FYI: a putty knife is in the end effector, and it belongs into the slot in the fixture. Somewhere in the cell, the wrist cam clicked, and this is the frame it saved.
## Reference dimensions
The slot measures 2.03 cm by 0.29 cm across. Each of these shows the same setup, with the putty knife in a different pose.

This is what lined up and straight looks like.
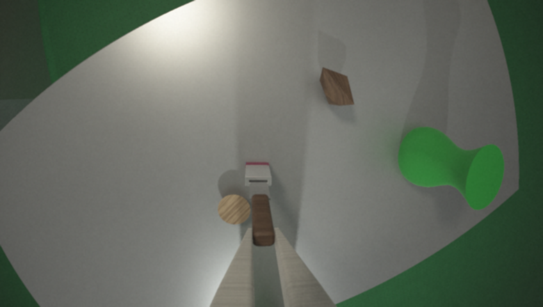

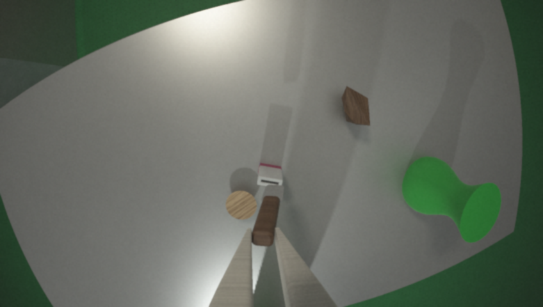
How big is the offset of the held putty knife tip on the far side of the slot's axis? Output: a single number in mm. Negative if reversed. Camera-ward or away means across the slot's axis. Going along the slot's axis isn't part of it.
-3.7

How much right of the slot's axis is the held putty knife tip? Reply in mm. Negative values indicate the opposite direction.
6.1

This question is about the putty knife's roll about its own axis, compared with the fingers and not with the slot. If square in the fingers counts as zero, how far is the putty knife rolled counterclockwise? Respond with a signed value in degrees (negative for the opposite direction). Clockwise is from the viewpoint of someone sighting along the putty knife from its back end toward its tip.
0

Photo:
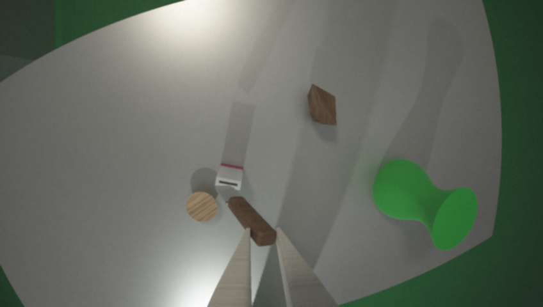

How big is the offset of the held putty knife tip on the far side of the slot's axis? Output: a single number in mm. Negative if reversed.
-1.0

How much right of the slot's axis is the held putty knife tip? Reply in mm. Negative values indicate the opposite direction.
-5.4

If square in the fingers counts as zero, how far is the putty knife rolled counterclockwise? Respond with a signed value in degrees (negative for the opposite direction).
-8

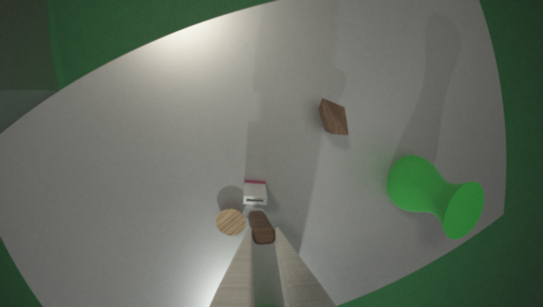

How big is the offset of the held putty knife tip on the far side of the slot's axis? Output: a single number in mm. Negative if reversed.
-2.3

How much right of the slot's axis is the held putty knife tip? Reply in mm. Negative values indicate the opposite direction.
-2.8

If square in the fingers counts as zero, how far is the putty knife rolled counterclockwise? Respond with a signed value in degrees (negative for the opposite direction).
0

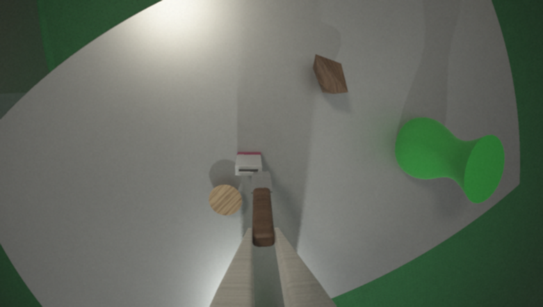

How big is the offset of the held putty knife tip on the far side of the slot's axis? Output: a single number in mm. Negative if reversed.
1.2

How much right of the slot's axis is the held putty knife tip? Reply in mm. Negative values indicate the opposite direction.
13.0

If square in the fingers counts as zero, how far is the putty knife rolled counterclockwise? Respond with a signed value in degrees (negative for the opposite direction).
4

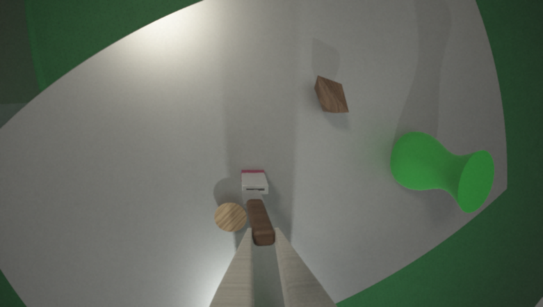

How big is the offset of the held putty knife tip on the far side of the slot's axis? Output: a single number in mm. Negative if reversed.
-1.9

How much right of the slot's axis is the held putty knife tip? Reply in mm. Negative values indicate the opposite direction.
-5.4

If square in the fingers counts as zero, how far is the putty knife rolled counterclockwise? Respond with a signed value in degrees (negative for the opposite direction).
0
